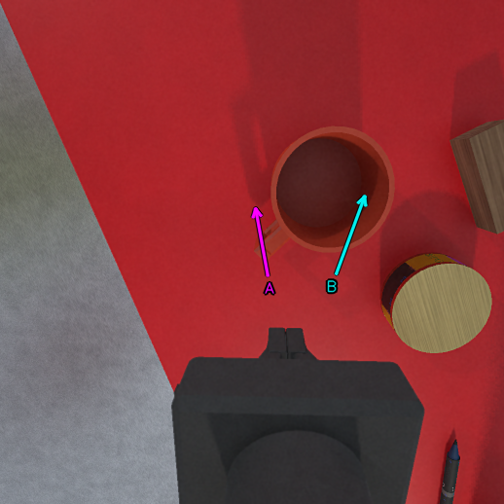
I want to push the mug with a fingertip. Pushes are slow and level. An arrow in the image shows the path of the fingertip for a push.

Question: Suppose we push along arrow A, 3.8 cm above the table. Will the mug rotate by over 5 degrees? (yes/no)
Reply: yes
